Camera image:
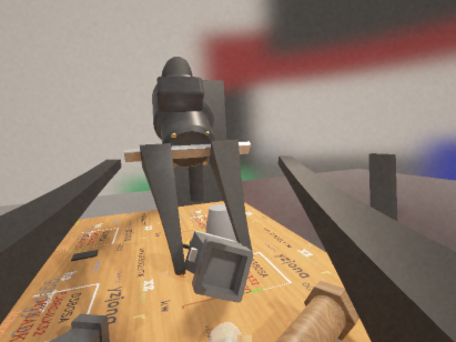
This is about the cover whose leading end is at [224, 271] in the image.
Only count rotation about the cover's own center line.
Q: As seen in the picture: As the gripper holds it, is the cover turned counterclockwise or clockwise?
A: clockwise
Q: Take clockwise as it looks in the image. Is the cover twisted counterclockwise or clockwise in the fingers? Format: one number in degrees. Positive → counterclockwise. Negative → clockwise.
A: -22
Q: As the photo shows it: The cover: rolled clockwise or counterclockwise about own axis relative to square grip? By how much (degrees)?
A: clockwise, 22 degrees
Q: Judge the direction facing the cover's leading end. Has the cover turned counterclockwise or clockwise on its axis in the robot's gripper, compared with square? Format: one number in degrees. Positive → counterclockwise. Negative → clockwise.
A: -22
